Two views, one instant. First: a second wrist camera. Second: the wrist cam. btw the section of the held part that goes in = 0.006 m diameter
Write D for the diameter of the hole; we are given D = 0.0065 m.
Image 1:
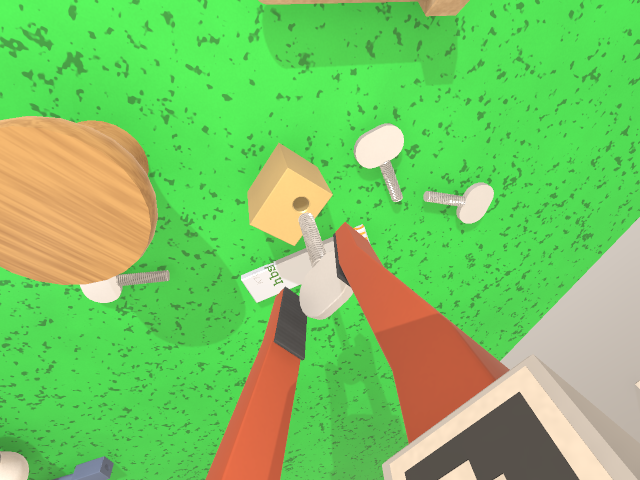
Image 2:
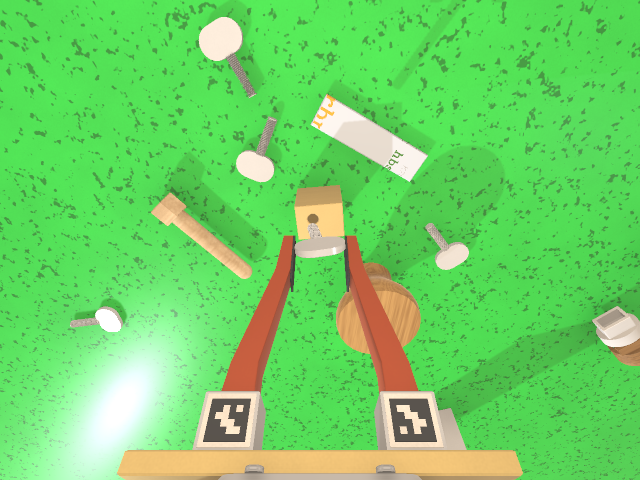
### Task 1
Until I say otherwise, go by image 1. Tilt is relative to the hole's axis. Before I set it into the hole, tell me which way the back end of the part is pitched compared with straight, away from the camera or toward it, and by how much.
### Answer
Away from the camera by 12°
